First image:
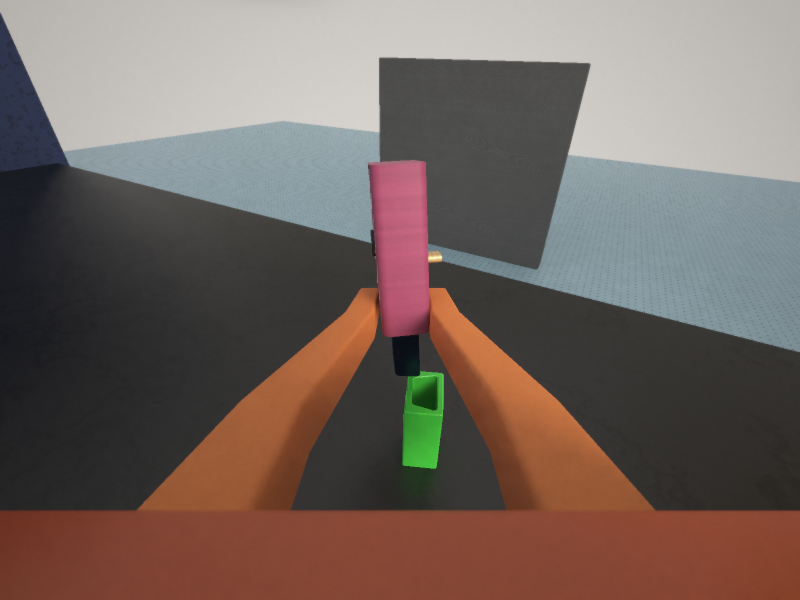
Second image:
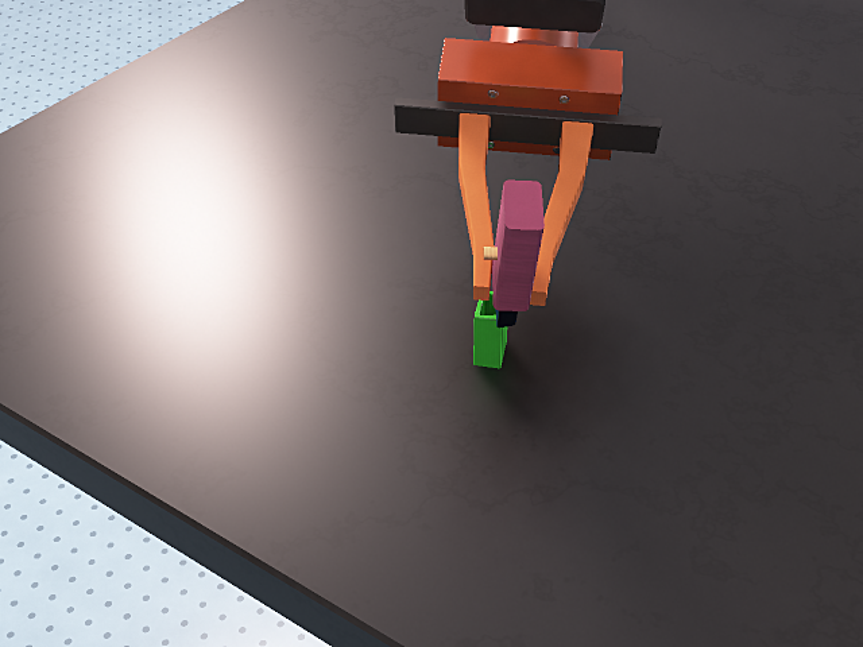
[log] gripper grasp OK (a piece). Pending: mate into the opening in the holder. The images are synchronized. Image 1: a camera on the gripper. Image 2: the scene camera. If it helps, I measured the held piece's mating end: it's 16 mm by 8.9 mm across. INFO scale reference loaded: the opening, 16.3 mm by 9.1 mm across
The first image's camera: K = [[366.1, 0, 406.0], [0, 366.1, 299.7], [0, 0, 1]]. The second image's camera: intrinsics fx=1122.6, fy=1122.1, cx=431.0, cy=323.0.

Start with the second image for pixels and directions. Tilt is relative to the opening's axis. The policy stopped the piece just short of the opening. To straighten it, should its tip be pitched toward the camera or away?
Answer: Its tip should be pitched toward the camera.

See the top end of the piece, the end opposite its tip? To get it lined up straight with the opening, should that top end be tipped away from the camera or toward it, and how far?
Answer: Away from the camera, 11 degrees.

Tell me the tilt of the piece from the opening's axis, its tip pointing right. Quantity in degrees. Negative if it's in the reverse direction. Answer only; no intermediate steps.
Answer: -4

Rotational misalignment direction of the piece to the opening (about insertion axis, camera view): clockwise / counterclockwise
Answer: counterclockwise

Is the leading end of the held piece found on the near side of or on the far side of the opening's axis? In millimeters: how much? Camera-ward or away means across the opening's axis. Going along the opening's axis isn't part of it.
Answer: near side, 10.1 mm

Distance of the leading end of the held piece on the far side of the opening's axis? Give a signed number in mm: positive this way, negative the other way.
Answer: -10.1
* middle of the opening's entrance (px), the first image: (424, 391)
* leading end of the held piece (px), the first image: (405, 365)
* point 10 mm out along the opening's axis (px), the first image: (426, 370)
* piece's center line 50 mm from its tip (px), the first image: (398, 233)
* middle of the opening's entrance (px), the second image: (491, 304)
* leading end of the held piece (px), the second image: (505, 315)
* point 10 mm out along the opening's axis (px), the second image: (492, 287)
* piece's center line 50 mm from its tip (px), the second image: (517, 240)
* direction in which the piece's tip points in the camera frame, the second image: [-0.05, 0.62, 0.79]
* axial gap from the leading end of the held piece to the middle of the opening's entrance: 2.7 mm
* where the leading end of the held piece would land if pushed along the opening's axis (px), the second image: (505, 319)
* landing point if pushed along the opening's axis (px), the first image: (405, 371)
